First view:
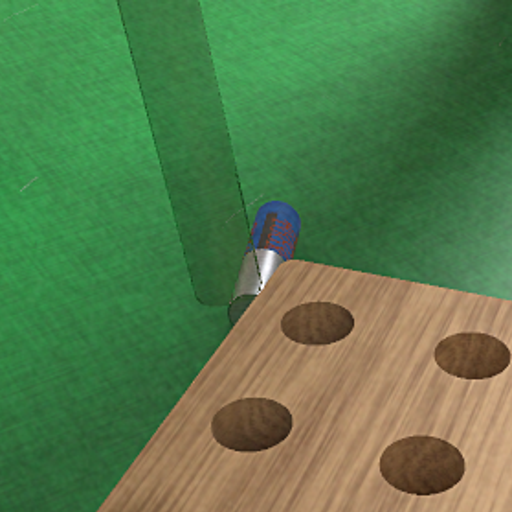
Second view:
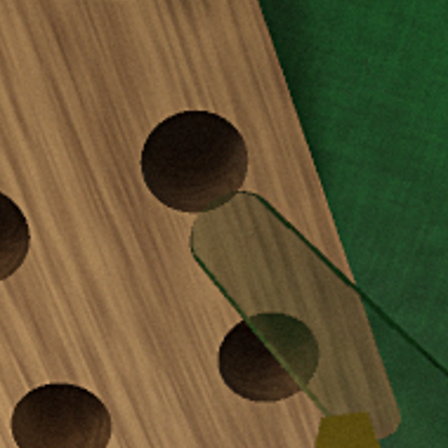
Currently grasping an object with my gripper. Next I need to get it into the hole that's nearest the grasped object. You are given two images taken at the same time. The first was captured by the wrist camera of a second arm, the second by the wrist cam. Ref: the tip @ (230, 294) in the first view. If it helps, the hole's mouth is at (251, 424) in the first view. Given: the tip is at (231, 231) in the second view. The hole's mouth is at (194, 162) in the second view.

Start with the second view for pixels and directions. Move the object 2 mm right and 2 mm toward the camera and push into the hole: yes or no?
No. That move goes the wrong way. Tilt the object's back end 13.6° left and 9.7° toward the camera, pivoting on its tip. Shift the object 2 mm left and 2 mm toward the camera. Then push it straight in.
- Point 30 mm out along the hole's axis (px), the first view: (233, 282)
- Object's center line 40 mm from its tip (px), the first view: (164, 24)
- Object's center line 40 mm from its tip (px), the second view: (389, 399)
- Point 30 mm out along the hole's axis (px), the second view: (213, 233)
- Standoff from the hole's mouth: 26 mm
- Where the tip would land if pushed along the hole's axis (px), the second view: (212, 169)
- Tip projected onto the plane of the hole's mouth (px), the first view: (246, 415)
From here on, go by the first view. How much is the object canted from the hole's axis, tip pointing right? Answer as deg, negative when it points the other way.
+6.1
